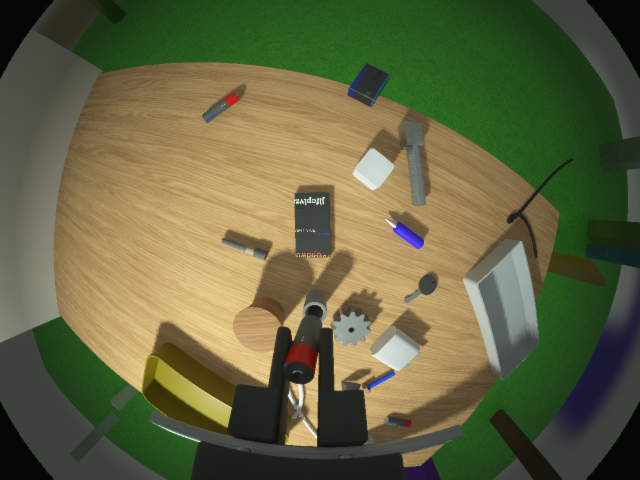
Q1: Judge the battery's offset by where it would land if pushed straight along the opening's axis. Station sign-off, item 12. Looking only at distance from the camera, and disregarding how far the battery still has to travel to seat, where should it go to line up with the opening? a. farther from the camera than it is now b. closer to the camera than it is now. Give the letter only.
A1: a
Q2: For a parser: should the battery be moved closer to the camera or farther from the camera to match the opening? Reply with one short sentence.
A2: It should be moved farther from the camera.
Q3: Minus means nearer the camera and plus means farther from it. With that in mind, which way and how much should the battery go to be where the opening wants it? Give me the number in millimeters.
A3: +25.6 mm
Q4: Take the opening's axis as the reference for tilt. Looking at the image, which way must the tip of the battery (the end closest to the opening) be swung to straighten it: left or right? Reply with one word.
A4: left
